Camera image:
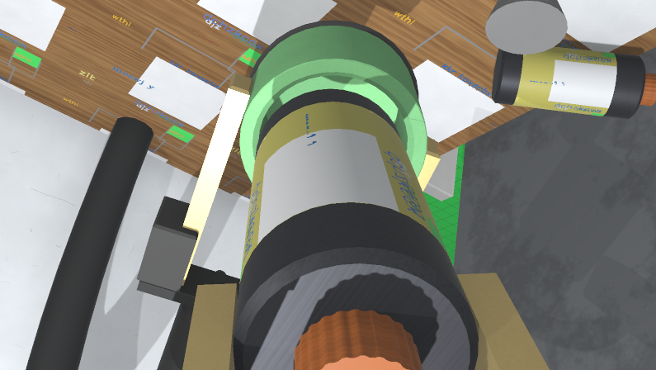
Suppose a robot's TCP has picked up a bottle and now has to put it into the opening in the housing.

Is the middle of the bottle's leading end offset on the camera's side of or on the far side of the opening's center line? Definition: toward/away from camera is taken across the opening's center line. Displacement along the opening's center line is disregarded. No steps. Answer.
Camera's side
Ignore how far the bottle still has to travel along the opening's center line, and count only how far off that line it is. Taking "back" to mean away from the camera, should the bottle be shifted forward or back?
back
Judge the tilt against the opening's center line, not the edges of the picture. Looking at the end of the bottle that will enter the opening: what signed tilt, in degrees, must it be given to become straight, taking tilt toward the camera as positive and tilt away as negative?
6°
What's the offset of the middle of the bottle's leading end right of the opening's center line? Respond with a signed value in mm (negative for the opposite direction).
-1.4
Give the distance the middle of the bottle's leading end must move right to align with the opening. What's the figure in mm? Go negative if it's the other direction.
1.4
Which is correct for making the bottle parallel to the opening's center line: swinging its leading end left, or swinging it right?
Right
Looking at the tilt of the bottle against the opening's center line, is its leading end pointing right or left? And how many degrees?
Left, 3°
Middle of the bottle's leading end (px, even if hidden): (328, 156)
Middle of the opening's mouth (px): (332, 147)
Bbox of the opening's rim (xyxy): [258, 77, 408, 209]
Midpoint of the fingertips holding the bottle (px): (346, 302)
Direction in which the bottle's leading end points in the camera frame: [0.02, -0.36, 0.93]
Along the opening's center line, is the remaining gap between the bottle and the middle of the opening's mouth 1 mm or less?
No
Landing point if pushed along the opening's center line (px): (328, 124)
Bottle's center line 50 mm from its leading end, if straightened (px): (330, 256)
